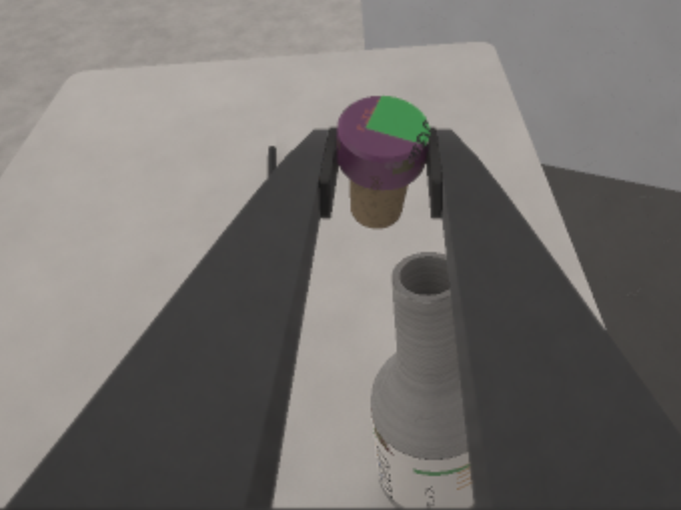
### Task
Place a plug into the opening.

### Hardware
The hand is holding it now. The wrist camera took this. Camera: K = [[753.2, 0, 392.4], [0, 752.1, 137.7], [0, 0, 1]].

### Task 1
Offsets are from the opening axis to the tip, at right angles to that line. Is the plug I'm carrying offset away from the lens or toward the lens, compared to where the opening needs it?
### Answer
It's offset away from the lens.
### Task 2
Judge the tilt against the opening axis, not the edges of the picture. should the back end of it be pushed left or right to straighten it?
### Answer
left
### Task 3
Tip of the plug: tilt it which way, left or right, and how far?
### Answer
6.8° to the right
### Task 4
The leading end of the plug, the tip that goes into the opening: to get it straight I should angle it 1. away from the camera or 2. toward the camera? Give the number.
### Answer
2
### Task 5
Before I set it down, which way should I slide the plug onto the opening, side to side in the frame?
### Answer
Right
